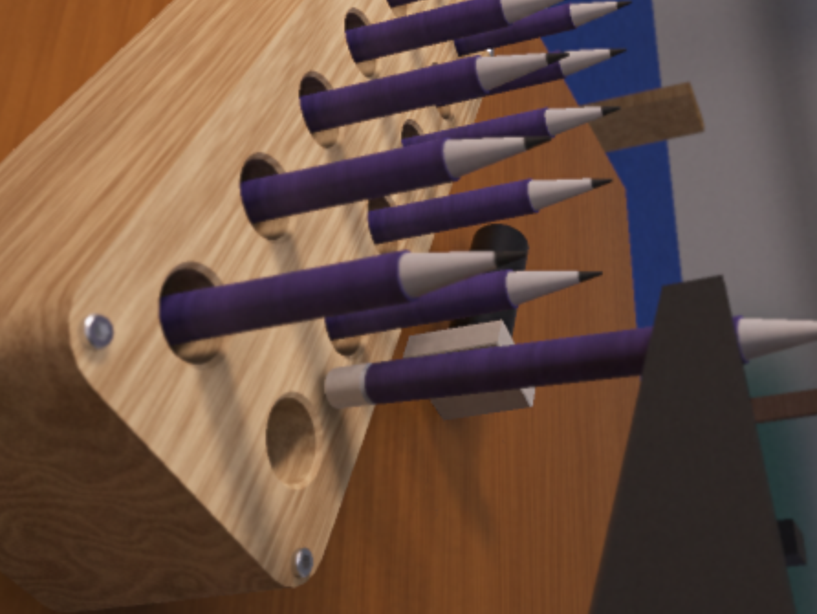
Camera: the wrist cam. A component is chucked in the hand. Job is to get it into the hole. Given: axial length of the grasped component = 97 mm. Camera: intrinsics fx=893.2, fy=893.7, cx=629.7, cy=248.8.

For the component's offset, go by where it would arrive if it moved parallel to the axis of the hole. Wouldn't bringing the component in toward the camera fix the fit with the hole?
Yes
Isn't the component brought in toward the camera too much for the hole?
No
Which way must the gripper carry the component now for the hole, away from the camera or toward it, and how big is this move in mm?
Toward the camera, 11.1 mm.
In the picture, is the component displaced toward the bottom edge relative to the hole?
No
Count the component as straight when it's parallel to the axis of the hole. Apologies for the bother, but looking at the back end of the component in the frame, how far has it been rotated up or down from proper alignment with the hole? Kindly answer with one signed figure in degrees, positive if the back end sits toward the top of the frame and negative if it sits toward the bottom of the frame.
-2.2°
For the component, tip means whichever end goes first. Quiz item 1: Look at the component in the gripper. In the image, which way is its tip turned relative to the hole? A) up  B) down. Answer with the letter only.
A
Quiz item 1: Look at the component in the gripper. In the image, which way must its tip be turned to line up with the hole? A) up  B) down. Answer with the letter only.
B
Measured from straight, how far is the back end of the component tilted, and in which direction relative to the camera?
7.6°, toward the camera
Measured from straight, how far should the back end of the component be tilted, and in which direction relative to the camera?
7.6°, away from the camera
